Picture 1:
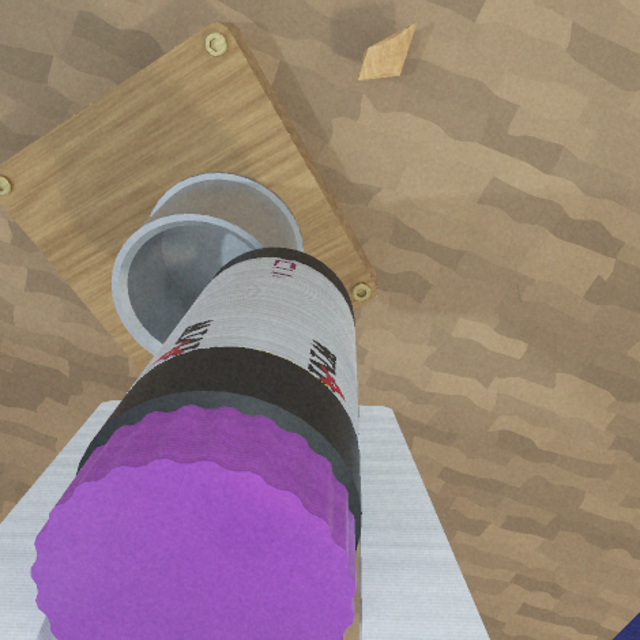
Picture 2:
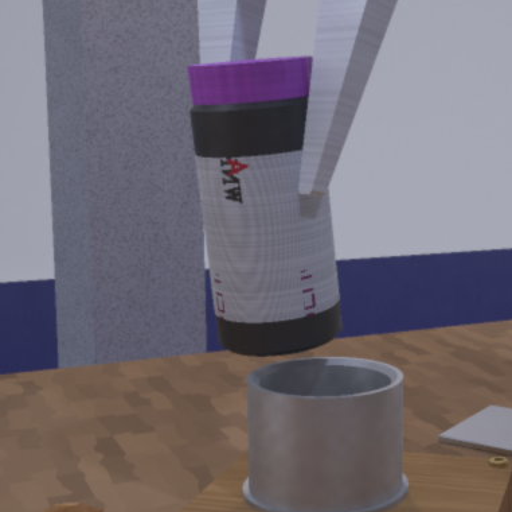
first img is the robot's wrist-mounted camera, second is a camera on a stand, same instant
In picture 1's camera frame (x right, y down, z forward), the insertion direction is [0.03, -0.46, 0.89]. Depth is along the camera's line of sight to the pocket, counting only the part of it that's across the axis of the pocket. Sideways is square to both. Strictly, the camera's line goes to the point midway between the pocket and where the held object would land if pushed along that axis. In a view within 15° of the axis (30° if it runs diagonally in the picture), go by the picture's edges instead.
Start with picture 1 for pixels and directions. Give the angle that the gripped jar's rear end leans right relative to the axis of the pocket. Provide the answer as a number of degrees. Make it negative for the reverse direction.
-2
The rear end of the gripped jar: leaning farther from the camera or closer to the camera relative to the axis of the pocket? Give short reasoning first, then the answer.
If it were straight, the gripped jar would be seen about 29° from end-on
It's seen about 22° from end-on
Its rear end leans 29 - 22 = 7° closer to the camera, so its leading end points farther from the camera
Answer: Closer
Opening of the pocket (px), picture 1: (199, 298)
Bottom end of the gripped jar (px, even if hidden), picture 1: (278, 319)
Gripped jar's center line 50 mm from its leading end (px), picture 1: (250, 410)
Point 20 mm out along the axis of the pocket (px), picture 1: (181, 332)
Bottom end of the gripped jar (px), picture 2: (281, 338)
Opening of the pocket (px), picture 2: (325, 375)
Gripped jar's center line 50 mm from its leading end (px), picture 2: (265, 196)
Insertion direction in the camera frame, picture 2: [-0.01, 0.99, 0.15]
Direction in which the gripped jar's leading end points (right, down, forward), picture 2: [0.07, 0.97, 0.23]
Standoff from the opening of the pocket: 8.7 mm
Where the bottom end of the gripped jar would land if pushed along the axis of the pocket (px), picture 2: (281, 362)
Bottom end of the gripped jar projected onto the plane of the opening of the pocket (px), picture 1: (281, 305)
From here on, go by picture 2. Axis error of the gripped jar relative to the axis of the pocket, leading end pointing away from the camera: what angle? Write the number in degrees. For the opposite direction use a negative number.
4
